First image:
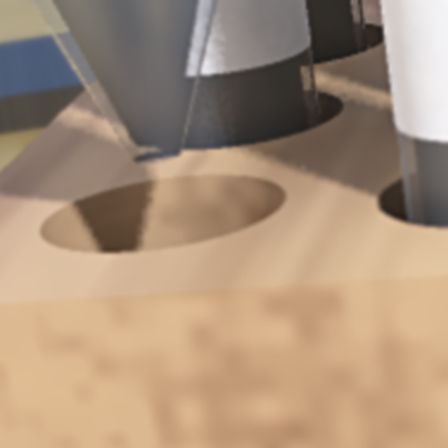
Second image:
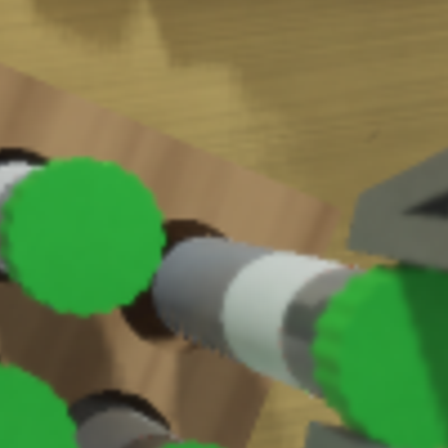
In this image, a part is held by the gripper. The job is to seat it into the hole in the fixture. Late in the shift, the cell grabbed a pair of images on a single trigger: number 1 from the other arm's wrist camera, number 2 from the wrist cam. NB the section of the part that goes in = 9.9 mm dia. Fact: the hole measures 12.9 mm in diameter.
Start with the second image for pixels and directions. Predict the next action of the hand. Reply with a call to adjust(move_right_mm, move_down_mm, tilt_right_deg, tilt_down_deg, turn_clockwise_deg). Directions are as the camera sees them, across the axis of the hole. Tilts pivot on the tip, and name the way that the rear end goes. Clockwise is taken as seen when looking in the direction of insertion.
adjust(0.2, 0.4, 0, 0, 0)
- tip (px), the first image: (157,156)
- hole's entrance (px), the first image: (163,212)
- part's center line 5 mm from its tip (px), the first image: (139,57)
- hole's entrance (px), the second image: (181,285)
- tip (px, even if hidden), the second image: (186,283)
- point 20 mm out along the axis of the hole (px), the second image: (227,300)
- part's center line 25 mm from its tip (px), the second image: (246,302)
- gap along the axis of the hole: 3.0 mm
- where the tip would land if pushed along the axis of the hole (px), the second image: (179,281)
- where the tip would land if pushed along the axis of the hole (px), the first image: (167,213)
